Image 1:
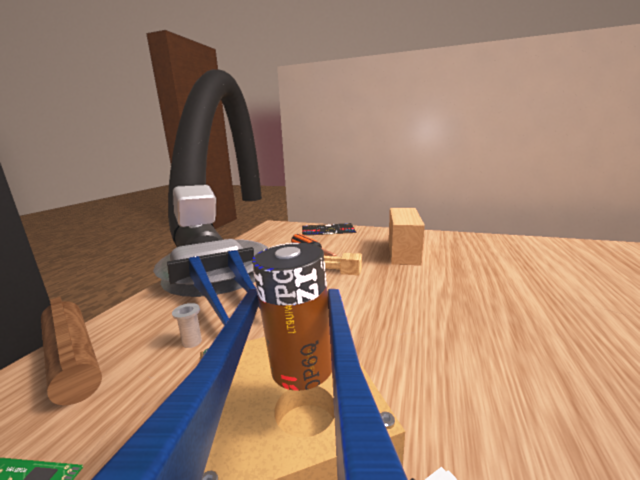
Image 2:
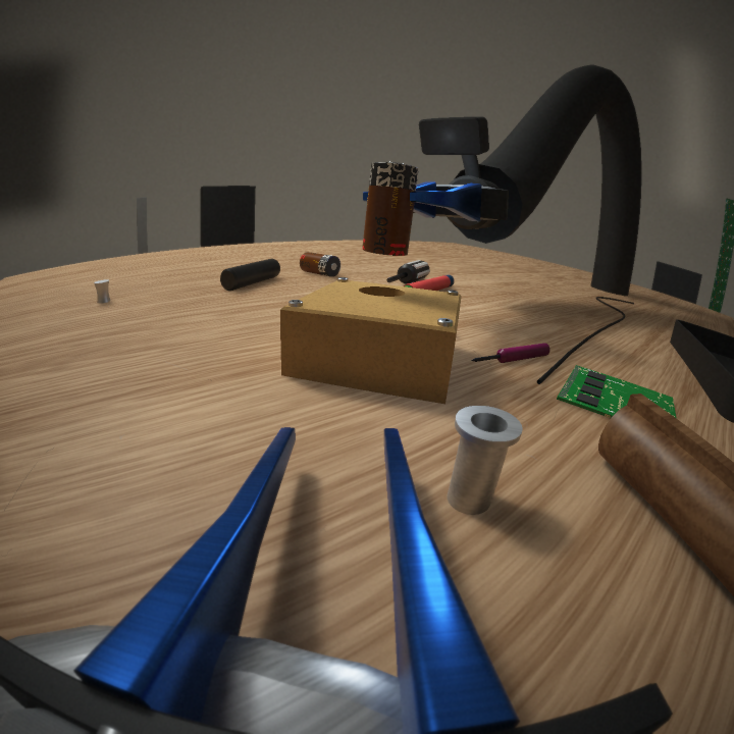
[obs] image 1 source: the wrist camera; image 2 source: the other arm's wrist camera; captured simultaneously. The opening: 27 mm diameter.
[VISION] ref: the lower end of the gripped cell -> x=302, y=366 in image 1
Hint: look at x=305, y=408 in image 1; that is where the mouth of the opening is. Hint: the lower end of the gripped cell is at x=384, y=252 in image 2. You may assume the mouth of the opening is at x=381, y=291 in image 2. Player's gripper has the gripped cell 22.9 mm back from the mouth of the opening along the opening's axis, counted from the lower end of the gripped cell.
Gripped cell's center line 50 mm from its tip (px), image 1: x=287, y=254
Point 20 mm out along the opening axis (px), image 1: x=302, y=371
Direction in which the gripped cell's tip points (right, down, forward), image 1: [0.09, 0.94, 0.32]
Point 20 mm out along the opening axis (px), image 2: x=384, y=257
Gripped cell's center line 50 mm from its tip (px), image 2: x=395, y=165
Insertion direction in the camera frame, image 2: [-0.06, 0.92, 0.39]
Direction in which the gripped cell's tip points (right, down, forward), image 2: [-0.11, 0.91, 0.41]
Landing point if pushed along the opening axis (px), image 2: x=382, y=291
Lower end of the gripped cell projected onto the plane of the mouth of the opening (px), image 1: x=305, y=408
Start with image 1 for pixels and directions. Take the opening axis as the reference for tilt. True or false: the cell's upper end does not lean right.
true
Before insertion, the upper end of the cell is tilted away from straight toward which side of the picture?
Left
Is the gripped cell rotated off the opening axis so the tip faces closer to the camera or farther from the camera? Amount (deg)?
0°
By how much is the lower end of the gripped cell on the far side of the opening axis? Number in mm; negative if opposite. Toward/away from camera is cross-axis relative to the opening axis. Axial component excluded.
-0.3
